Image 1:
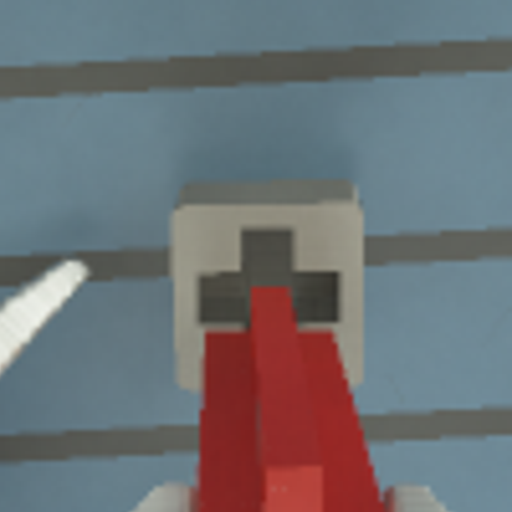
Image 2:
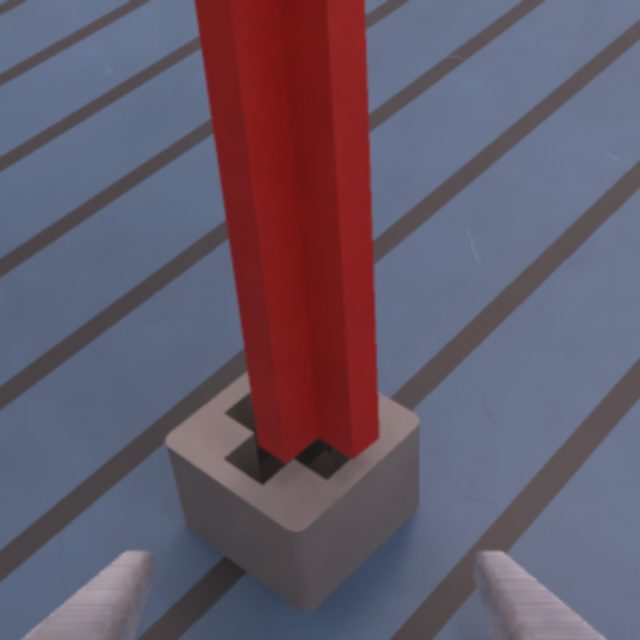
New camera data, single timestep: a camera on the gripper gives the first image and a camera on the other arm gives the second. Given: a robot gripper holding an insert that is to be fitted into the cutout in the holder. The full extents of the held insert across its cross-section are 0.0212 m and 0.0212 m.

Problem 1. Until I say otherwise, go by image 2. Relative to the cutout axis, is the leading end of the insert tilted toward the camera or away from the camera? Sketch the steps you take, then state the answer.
Leading end at (318, 418)
50 mm back along its center line: (294, 148)
If it were straight, that would be at (293, 158)
The difference has a component of 9.8 px away from the camera
At about 4.34 px/mm, that's 9.8 / 4.34 = 2.3 mm
Its tail end leans asin(2.3 / 50) = 3° that way, so its leading end points toward the camera
=> Toward
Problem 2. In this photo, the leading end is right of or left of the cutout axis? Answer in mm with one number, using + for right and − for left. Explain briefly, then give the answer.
Leading end at (318, 418), cutout at (292, 430)
Gap along the axis ≈ 7.6 mm
Pushed straight in, it lands at (320, 448)
Its miss has a component of 26.7 px right
Scale that way ≈ 5.9 px/mm
Offset = 26.7 / 5.9 = 4.5 mm
=> +4.5
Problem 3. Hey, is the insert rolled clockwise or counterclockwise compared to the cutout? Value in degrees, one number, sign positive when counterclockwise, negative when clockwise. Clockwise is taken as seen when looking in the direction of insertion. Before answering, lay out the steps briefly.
Across its leading end, its midline runs from (271, 454) to (361, 384)
Matched to the cutout, that would run from (273, 455) to (360, 383)
So it's rolled about 2° clockwise
=> -2
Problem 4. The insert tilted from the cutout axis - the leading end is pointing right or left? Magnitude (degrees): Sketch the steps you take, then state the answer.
Leading end at (318, 418)
50 mm back along its center line: (294, 148)
If it were straight, that would be at (293, 158)
The difference has a component of 1.9 px right
At about 7.64 px/mm, that's 1.9 / 7.64 = 0.2 mm
Its tail end leans asin(0.2 / 50) = 0° that way
=> 0 degrees
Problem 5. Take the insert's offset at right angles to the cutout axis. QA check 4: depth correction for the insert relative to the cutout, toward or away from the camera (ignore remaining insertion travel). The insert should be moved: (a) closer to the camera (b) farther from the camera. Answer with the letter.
b
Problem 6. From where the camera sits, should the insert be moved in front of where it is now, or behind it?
behind
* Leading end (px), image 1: (268, 348)
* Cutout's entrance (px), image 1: (268, 298)
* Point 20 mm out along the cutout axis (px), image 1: (268, 329)
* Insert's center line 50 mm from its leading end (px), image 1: (279, 440)
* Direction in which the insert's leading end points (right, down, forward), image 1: [-0.04, -0.22, 0.98]
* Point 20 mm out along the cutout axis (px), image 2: (281, 345)
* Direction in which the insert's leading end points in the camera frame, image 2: [0.06, 0.71, 0.70]
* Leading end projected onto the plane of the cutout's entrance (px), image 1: (269, 336)
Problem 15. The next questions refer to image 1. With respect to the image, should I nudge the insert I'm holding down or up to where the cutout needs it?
up
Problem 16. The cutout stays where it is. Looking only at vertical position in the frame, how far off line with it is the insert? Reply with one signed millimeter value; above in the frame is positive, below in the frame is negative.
-6.7 mm
